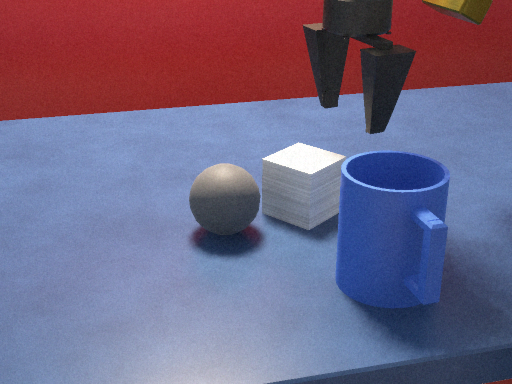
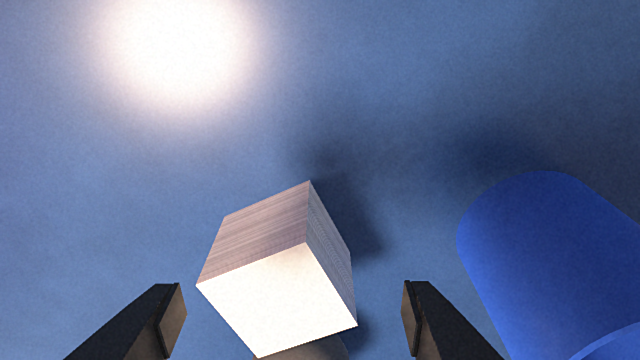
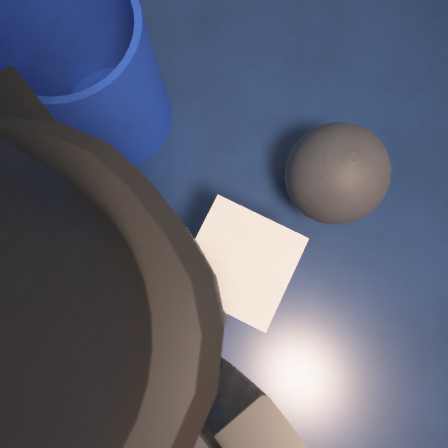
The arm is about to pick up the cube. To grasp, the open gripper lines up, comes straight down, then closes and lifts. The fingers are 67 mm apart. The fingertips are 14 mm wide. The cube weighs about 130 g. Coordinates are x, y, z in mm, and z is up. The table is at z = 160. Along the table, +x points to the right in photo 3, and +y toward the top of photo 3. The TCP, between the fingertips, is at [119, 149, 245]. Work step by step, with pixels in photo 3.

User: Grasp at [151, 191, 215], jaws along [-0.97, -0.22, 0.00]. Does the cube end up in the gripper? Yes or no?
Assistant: Open fingertips: [165, 224] and [294, 195]
Their height above the table: 55 mm
Way in: clear.
Between the pads: nothing. They close 3 mm short of it.
Answer: No
